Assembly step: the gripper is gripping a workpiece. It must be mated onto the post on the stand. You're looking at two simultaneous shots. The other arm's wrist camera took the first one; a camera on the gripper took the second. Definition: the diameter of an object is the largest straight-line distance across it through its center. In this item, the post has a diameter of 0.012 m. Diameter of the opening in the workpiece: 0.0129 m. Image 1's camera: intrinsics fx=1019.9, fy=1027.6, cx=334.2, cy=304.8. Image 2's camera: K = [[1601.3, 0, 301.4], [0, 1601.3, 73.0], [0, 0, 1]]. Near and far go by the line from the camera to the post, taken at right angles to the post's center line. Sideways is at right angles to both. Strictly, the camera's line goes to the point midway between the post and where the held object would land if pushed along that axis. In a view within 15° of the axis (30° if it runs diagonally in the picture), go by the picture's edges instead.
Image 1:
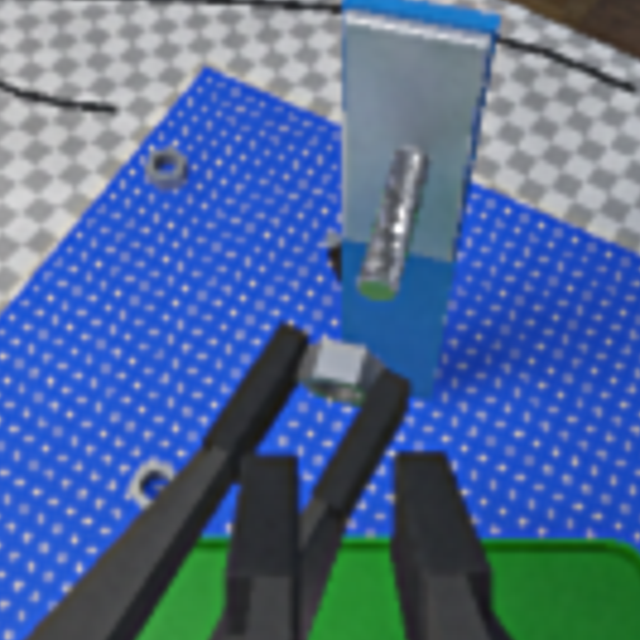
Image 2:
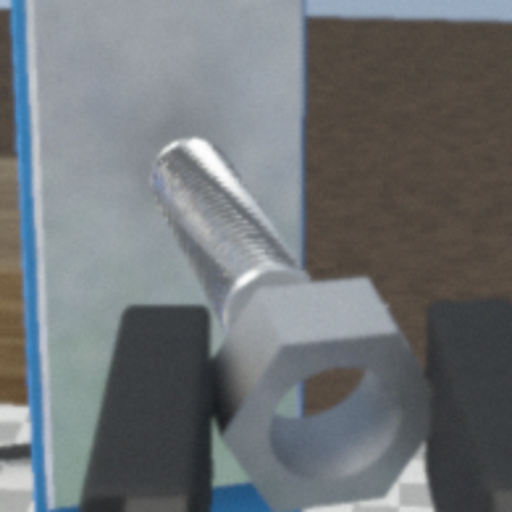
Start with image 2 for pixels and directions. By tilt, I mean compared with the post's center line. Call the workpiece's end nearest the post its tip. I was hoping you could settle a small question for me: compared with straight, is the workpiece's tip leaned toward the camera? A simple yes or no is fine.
Yes
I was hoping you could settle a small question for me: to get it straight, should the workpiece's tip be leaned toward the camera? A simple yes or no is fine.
No
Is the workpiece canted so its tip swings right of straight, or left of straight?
Right
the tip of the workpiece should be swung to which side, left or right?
left
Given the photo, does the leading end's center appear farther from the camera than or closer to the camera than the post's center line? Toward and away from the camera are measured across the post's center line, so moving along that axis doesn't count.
closer
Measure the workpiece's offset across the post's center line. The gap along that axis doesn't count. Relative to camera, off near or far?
Near
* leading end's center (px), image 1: (346, 355)
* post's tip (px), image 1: (376, 291)
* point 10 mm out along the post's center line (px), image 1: (368, 321)
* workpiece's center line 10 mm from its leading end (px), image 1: (336, 390)
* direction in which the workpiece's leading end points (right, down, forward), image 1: [0.25, -0.90, 0.37]
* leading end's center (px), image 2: (307, 364)
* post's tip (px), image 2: (272, 313)
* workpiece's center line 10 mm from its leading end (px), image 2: (334, 423)
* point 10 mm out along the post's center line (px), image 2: (294, 350)
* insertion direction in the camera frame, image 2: [-0.26, -0.27, 0.93]
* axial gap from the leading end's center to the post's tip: 25 mm
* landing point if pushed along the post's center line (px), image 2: (249, 268)
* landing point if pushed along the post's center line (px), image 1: (367, 277)
